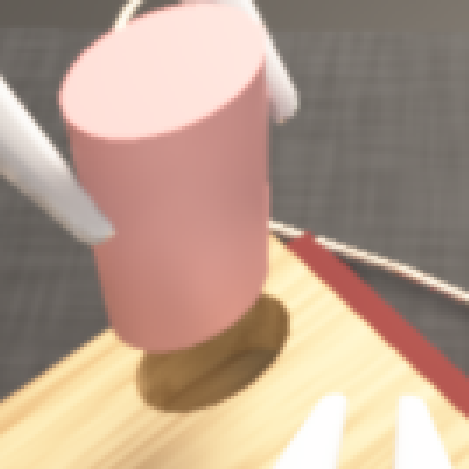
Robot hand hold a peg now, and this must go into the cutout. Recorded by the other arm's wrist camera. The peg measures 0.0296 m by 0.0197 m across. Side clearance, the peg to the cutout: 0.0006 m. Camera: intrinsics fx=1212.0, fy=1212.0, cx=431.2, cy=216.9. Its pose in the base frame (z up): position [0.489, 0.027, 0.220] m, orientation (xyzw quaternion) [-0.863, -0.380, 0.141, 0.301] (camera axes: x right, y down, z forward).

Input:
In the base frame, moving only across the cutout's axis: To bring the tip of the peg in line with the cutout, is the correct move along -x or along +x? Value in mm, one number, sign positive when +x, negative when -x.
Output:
1.0
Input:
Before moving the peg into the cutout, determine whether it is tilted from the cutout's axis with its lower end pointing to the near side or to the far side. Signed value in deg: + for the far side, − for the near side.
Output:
4.5
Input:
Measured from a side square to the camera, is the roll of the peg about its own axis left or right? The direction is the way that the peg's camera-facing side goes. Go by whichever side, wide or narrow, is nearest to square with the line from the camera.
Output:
Right
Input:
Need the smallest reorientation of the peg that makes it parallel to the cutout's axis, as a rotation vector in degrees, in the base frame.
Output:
[3, -6, 0]
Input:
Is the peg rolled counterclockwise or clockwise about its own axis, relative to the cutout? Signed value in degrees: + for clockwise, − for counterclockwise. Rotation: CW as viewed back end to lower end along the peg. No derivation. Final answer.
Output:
-2.0
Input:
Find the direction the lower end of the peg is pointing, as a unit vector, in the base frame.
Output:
[-0.11, -0.05, -0.99]
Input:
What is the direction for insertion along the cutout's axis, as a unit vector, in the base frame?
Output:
[0.00, 0.00, -1.00]
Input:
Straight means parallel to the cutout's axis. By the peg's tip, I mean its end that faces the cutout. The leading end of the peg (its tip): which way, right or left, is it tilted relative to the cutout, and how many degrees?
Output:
Left, 5.2°
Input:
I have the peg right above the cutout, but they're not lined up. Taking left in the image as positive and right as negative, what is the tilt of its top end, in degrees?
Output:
-5.2°
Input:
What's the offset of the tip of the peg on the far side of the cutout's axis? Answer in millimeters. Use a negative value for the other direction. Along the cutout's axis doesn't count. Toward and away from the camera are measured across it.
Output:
0.8
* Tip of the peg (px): (191, 288)
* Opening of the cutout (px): (214, 349)
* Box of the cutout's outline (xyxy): [135, 290, 291, 412]
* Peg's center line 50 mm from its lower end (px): (168, 87)
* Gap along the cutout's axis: 18.3 mm
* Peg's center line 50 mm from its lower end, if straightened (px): (129, 74)
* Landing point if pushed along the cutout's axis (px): (208, 347)
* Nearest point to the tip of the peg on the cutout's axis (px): (197, 290)
